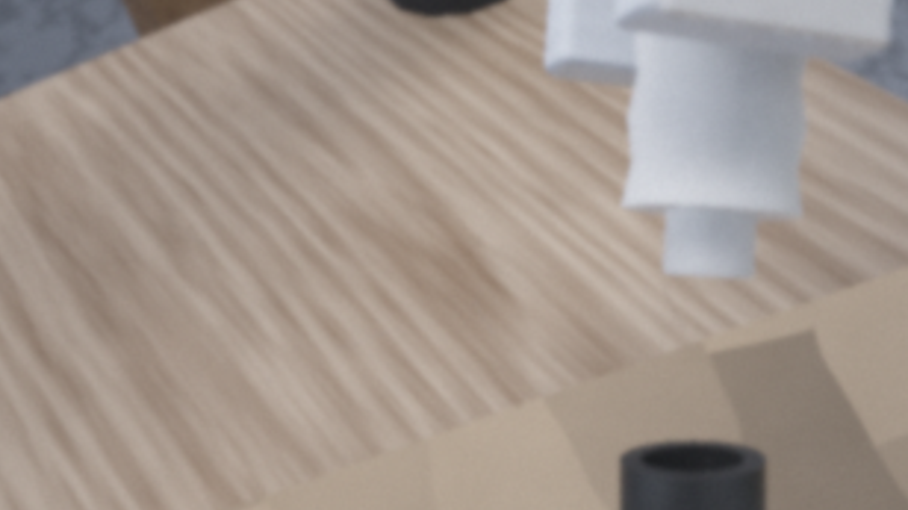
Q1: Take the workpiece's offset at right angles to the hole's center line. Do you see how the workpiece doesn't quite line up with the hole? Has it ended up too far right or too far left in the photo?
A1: It's ended up too far right.
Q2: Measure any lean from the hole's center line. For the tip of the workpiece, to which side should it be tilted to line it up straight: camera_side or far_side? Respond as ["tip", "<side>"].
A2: ["tip", "far_side"]
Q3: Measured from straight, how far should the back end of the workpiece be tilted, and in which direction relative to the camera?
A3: 7°, toward the camera
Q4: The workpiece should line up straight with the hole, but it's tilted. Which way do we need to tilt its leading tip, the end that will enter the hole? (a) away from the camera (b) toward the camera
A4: a
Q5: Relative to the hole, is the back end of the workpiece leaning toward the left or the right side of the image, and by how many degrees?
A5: Toward the right side, 3 degrees
